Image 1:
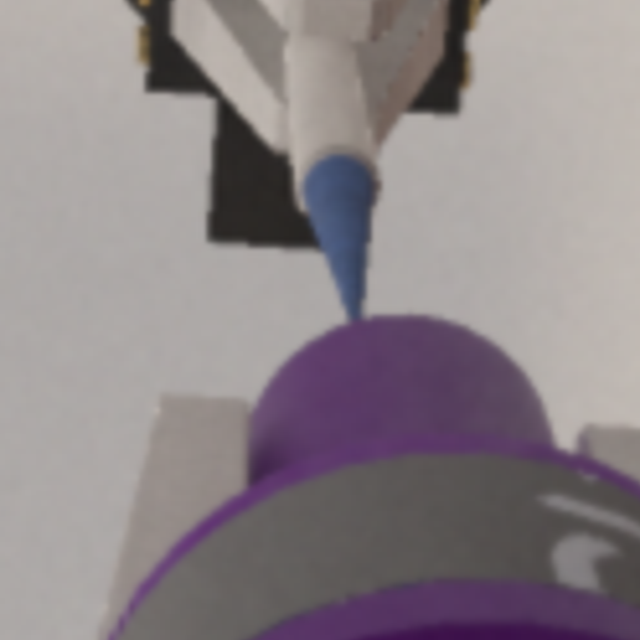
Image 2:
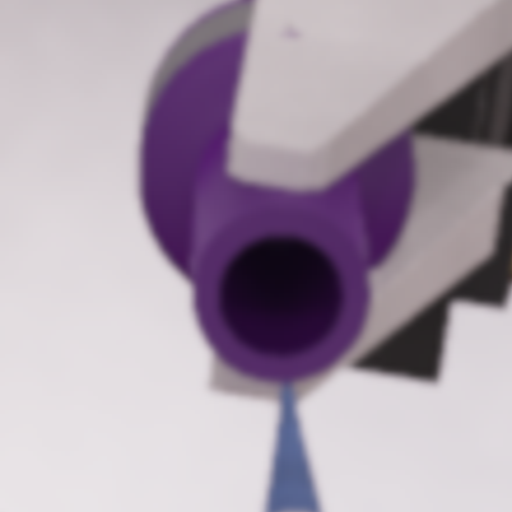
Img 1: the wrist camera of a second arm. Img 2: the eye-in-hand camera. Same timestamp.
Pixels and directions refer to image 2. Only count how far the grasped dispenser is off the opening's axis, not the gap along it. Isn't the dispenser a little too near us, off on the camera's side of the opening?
Yes
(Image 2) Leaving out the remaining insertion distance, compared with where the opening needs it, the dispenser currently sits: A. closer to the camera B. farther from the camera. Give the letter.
A
